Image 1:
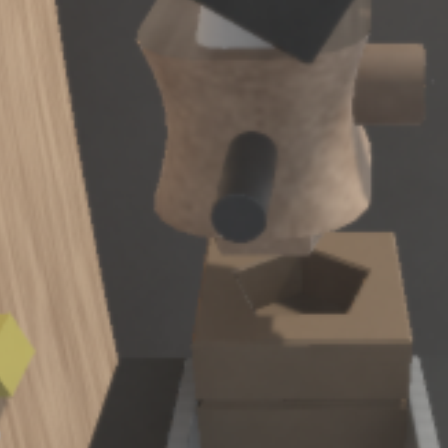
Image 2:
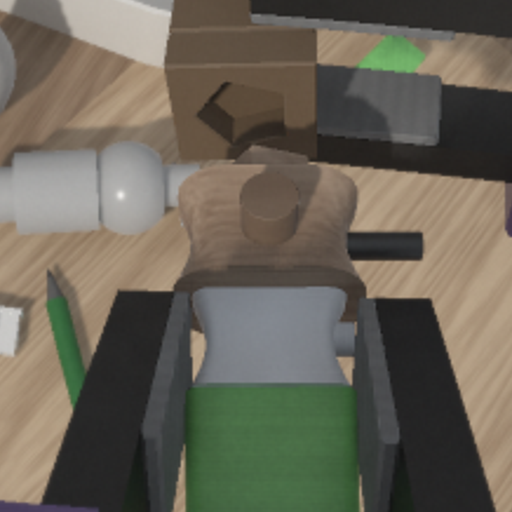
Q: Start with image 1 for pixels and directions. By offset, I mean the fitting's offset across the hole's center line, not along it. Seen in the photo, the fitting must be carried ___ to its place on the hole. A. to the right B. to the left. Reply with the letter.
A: A
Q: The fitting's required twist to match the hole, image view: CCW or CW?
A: CCW
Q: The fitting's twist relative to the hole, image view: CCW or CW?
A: CW
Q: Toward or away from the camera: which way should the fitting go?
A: Away from the camera
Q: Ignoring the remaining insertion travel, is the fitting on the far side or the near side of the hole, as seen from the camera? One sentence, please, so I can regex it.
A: It is on the near side.
